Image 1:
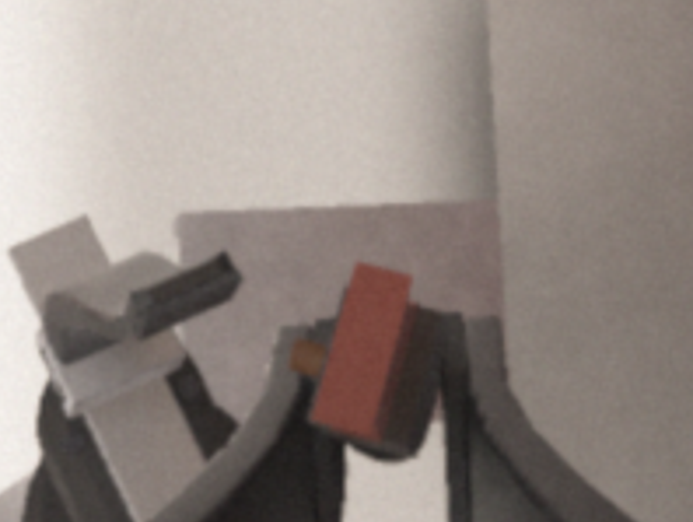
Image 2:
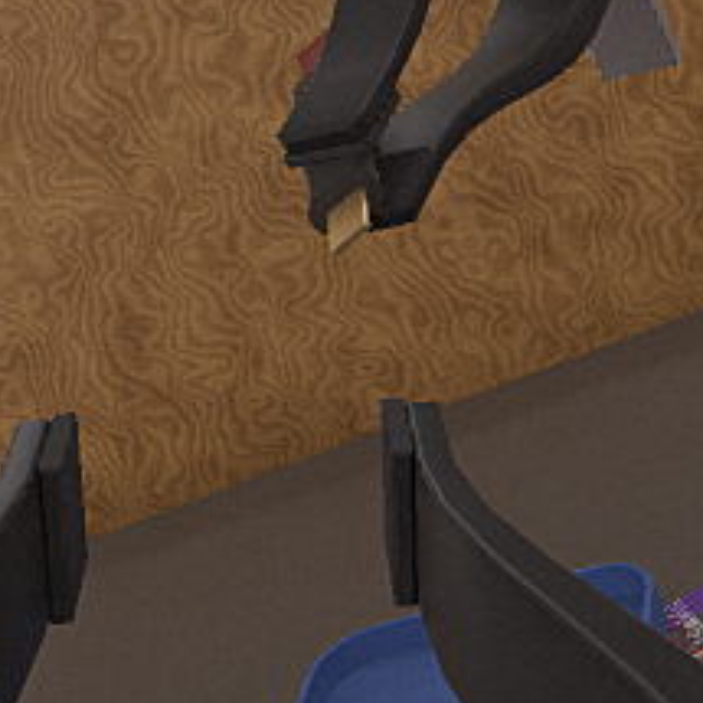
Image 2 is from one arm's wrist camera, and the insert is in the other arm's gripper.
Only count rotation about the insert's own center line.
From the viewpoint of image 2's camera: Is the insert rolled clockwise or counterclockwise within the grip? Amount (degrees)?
17° counterclockwise
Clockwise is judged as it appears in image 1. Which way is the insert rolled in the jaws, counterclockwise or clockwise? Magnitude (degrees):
17° clockwise
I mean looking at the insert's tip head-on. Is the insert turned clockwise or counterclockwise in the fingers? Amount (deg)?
17° counterclockwise
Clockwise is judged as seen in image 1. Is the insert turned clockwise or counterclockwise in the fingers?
clockwise
